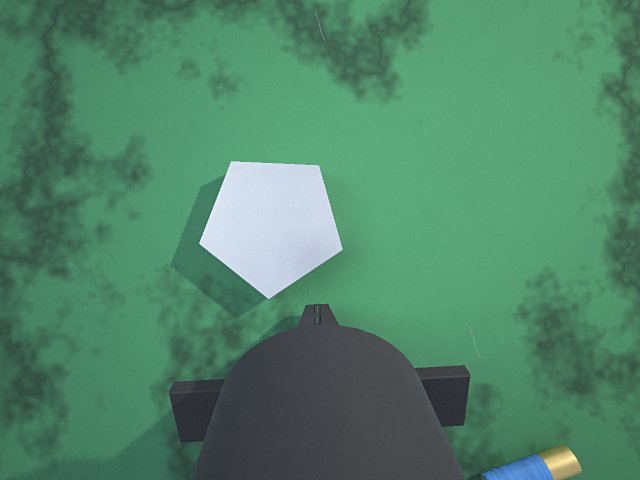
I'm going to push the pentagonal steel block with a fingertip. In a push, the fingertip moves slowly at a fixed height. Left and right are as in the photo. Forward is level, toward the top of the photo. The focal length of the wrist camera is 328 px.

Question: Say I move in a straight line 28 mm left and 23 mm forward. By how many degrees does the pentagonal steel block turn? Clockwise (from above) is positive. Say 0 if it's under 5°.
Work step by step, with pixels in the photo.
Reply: The push goes from (317, 310) to (267, 270).
In the photo, it goes mostly left.
The center of mass is at (273, 224).
The push's line passes below the center of mass.
Pushing left, below the center of mass, turns it clockwise.
Answer: 20
